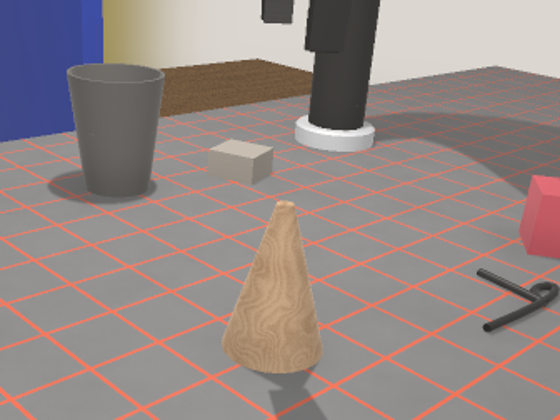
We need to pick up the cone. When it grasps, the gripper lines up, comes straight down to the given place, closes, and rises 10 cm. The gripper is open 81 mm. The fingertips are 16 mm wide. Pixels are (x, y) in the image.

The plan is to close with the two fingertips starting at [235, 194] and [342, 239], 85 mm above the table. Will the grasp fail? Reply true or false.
false
